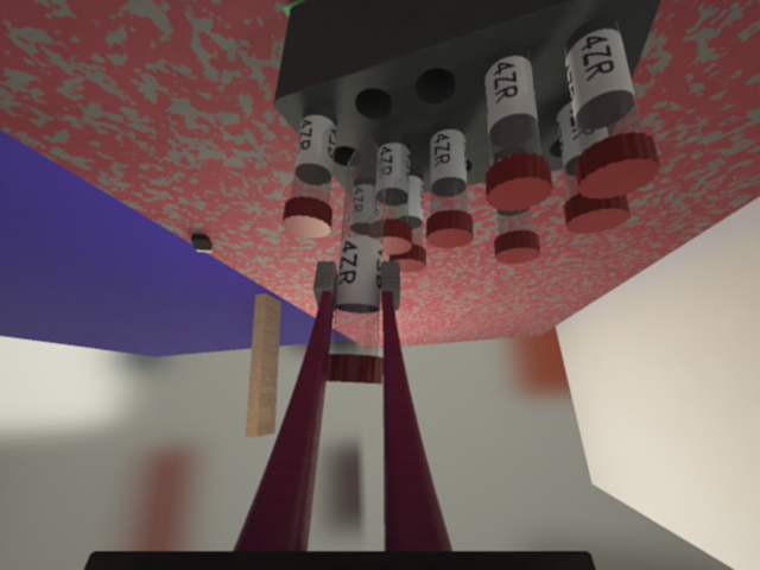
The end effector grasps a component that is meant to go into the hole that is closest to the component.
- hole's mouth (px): [373, 104]
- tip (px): [368, 138]
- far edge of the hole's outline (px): [372, 119]
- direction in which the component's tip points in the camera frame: [0.05, -0.96, 0.29]
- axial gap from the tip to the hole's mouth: 19.6 mm
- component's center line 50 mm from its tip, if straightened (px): [363, 226]
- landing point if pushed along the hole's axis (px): [370, 107]
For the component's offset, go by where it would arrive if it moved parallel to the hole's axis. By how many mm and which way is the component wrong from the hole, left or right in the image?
1.4 mm left
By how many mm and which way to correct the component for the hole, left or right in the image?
1.4 mm right
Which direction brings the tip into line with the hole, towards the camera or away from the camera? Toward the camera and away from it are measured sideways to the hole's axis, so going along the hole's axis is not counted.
towards
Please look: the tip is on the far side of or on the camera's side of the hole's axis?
far side
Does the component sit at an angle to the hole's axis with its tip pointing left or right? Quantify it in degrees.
0.0 degrees
